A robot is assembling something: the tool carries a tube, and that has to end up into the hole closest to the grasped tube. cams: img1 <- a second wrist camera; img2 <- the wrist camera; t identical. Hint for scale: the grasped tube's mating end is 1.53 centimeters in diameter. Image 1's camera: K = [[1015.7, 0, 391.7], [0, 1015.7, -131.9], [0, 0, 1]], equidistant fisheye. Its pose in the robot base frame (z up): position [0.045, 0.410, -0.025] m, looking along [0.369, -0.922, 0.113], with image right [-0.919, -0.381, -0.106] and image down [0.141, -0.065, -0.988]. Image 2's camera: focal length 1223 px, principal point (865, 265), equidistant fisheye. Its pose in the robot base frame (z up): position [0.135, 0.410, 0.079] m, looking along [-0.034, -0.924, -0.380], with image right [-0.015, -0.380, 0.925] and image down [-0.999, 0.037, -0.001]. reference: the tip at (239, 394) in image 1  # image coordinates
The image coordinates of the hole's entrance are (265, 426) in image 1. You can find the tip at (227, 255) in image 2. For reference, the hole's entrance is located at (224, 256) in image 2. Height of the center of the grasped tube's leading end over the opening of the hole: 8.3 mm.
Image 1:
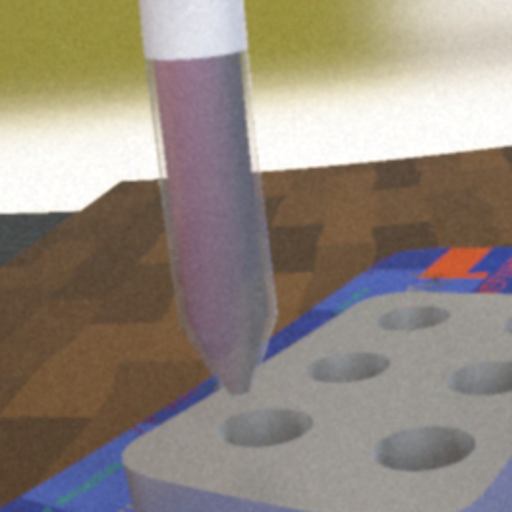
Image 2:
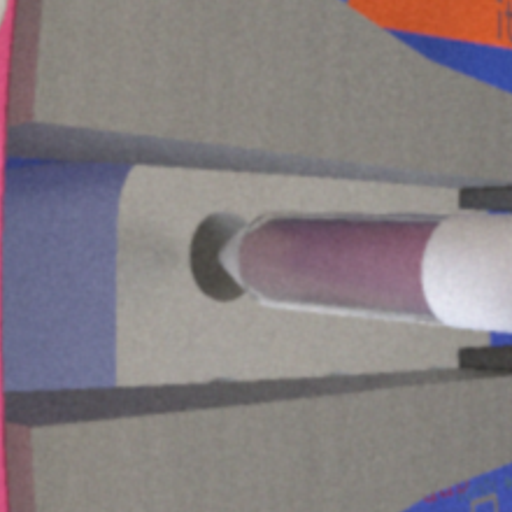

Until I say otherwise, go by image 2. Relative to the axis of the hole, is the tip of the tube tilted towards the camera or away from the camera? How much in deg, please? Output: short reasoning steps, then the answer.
If it were straight, the tube would be seen about 38° from end-on
It's seen about 35° from end-on
Its rear end leans 38 - 35 = 3° towards the camera, so its tip points away from the camera
Answer: away, 3°
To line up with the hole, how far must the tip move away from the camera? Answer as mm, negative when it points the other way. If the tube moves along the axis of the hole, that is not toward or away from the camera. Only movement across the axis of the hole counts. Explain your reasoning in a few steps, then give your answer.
Image 2: tip at (227, 255), hole at (224, 256)
Image 1: tip at (239, 394), hole at (265, 426)
Let g be the gap along the axis, d the offset away from image 2's camera, and s the offset downward in image 2
s ≈ -0.1 mm
In image 2 it looks 0.6 mm out along the axis: 0.61 g + 0.79 d = 0.6
In image 1 it looks 5.7 mm out along the axis: 0.91 g + 0.34 d - 0.23 s = 5.7
Solving: g = 8.4 mm, d = -5.7 mm
Answer: 5.7
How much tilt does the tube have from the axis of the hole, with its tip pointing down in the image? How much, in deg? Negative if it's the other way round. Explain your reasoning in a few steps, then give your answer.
Tip at (227, 255)
50 mm back along its center line: (431, 268)
If it were straight, that would be at (443, 253)
The difference has a component of 14.5 px down in the image
At about 7.19 px/mm, that's 14.5 / 7.19 = 2.0 mm
Its rear end leans asin(2.0 / 50) = 2° that way, so its tip points up in the image
Answer: -2
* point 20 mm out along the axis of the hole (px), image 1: (248, 317)
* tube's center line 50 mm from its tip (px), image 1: (200, 92)
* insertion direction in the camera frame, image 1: [0.11, 0.99, -0.11]
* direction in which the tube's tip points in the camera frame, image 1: [0.09, 0.99, -0.05]
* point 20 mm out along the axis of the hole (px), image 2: (297, 255)
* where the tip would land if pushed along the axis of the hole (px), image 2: (199, 256)
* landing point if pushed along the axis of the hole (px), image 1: (246, 440)
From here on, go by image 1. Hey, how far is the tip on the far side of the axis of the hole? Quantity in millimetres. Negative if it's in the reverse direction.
-4.6
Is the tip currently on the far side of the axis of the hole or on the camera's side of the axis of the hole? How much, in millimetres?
camera's side, 4.6 mm
